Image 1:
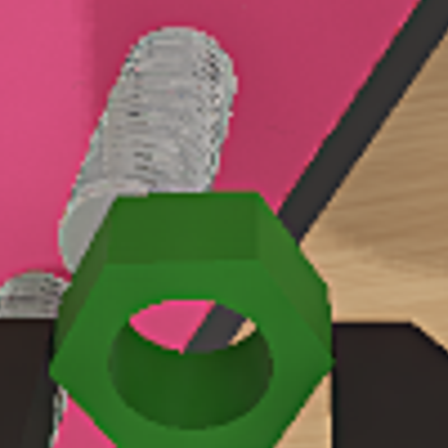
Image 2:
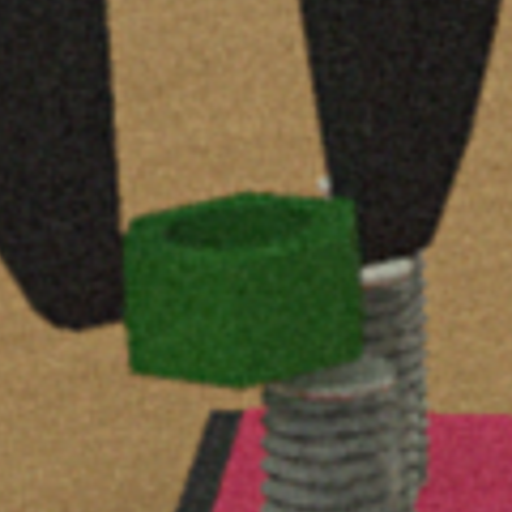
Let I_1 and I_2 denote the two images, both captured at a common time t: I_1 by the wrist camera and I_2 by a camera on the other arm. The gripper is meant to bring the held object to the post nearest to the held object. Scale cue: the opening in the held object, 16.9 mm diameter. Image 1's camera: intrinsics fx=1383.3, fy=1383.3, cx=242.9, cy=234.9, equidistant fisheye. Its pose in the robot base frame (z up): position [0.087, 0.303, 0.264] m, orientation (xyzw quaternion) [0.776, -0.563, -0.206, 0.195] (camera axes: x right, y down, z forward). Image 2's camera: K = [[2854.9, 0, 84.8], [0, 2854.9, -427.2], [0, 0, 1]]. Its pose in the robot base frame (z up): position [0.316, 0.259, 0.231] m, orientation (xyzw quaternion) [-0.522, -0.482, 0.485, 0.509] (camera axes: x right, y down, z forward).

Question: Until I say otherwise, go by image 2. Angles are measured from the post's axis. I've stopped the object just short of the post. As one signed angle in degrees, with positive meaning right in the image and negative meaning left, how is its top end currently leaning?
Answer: -5.2°

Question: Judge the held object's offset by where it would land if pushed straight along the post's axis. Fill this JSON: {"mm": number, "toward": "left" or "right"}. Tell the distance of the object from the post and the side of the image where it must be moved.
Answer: {"mm": 8.7, "toward": "right"}

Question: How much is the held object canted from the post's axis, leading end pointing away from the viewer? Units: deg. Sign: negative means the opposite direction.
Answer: 2.5
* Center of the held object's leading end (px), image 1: (194, 291)
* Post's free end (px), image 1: (125, 248)
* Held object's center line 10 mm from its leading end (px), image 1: (191, 345)
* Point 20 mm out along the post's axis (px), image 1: (90, 357)
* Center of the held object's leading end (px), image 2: (250, 346)
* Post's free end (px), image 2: (328, 368)
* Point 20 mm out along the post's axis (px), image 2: (326, 189)
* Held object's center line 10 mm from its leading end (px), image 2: (241, 258)
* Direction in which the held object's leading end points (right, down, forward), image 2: [0.11, 0.99, 0.05]
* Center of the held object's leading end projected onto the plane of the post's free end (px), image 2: (250, 368)
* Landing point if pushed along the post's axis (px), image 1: (197, 278)
